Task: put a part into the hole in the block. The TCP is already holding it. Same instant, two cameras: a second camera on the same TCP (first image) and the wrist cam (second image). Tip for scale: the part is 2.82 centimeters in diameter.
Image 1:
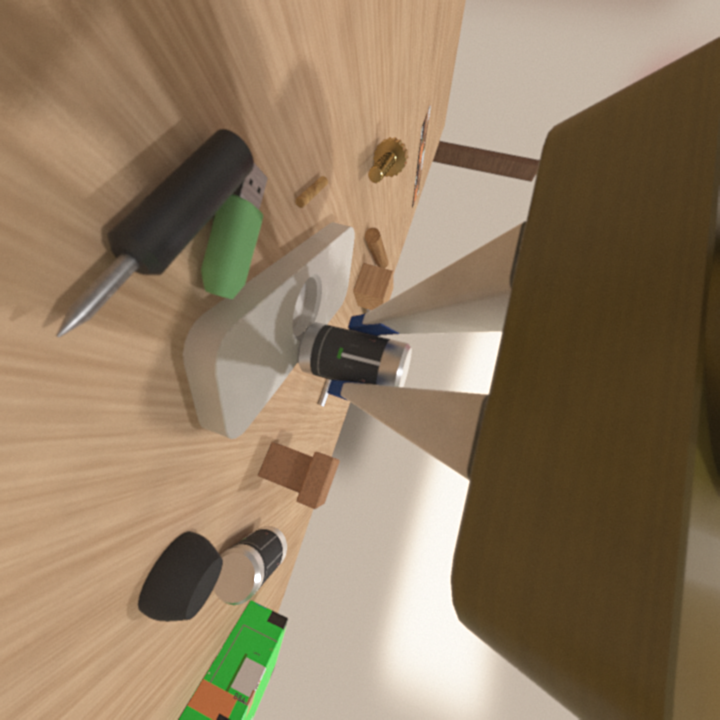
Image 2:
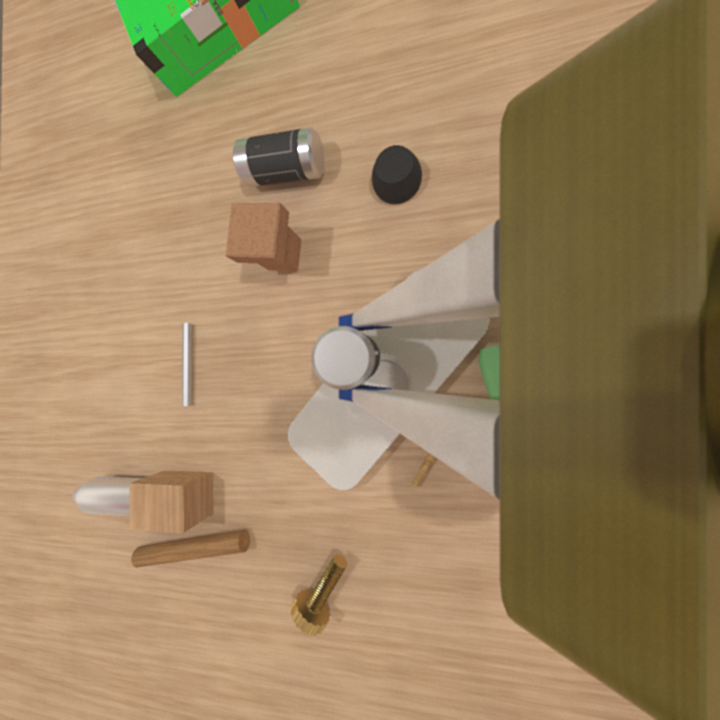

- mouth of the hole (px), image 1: (308, 308)
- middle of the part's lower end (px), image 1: (308, 346)
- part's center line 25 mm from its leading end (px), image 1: (351, 357)
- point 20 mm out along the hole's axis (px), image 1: (344, 319)
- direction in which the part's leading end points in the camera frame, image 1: [-0.94, -0.24, 0.26]
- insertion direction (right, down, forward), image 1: [-0.94, -0.30, 0.17]
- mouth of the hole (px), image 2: (382, 385)
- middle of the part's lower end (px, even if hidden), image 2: (357, 357)
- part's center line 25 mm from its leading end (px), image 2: (351, 357)
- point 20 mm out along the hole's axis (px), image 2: (376, 387)
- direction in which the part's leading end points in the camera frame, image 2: [0.14, 0.00, 0.99]
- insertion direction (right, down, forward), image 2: [0.24, 0.04, 0.97]
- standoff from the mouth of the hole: 2.5 mm
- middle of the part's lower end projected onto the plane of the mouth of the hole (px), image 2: (358, 357)
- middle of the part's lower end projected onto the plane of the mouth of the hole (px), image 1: (303, 345)
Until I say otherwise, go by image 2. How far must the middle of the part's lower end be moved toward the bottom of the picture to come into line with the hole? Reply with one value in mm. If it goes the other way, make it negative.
+16.6
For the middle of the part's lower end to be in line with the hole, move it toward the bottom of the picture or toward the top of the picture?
down
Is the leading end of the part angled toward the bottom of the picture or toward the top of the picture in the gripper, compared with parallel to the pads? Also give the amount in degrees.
0 degrees
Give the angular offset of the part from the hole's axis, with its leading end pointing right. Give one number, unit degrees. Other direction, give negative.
-6
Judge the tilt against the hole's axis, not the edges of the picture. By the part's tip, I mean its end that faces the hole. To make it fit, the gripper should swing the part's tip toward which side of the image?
Right
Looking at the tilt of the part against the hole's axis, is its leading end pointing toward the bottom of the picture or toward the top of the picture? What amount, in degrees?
up, 3 degrees
